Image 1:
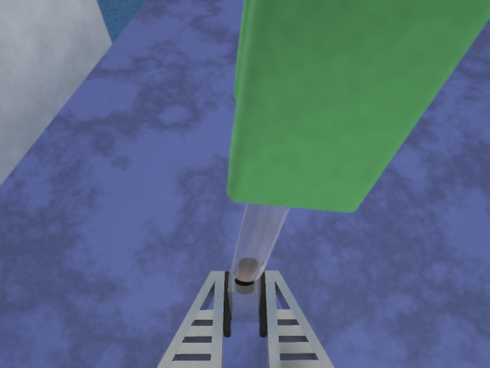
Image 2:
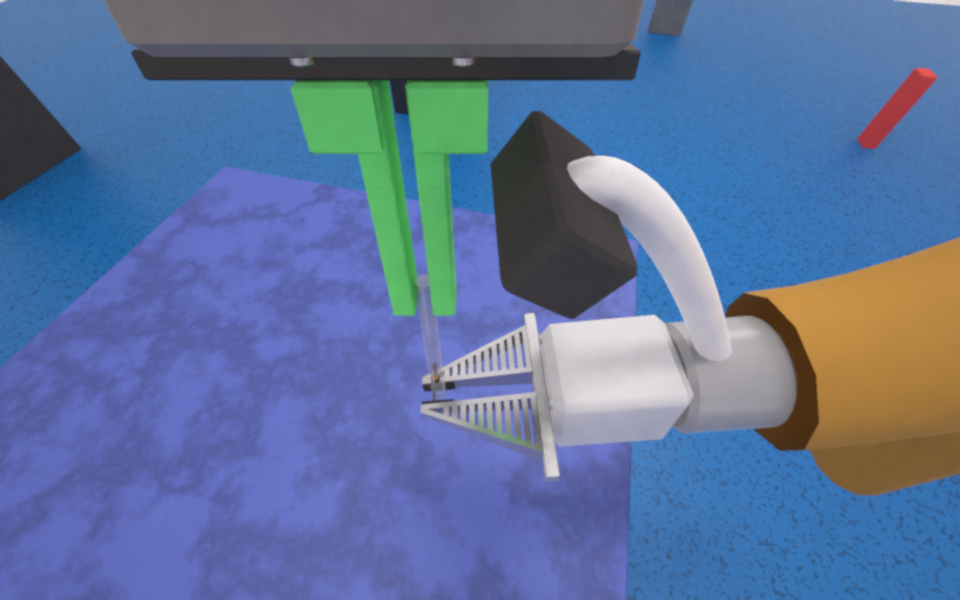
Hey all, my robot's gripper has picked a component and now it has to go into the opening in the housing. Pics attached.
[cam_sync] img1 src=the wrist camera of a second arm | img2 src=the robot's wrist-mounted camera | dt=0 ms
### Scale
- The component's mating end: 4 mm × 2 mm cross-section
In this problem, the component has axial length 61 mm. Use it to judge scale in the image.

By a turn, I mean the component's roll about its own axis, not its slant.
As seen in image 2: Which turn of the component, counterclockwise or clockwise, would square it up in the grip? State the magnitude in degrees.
0°
